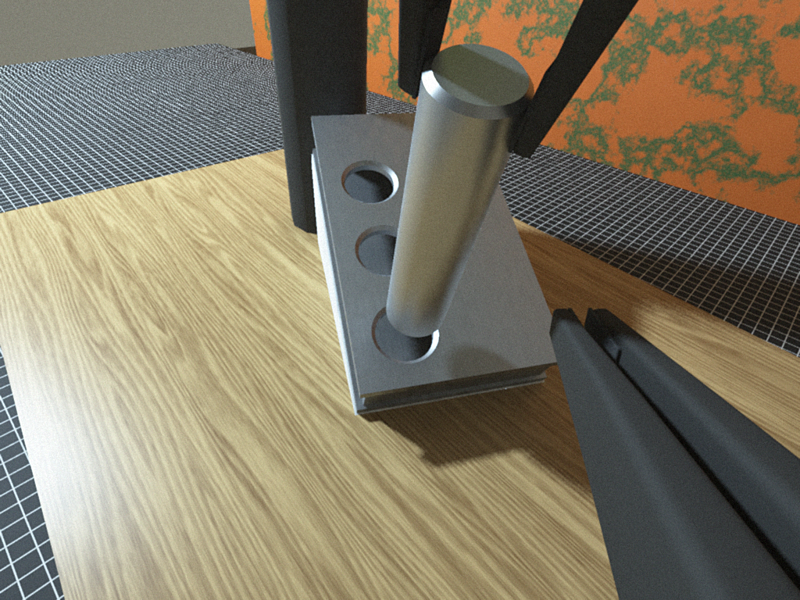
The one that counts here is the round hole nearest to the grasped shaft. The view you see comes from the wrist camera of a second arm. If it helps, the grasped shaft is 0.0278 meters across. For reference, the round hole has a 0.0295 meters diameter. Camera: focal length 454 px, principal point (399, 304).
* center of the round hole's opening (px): (405, 331)
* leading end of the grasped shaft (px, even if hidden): (415, 312)
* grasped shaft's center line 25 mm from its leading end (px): (422, 284)
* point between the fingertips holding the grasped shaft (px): (468, 116)
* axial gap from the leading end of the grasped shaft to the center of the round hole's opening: 13.7 mm
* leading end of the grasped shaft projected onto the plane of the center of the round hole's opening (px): (410, 324)
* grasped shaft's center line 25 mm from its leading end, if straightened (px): (424, 285)

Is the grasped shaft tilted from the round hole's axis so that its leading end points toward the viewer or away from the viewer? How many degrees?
0°

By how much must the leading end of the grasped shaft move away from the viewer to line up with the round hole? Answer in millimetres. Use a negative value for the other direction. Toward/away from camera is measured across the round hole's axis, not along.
-4.7
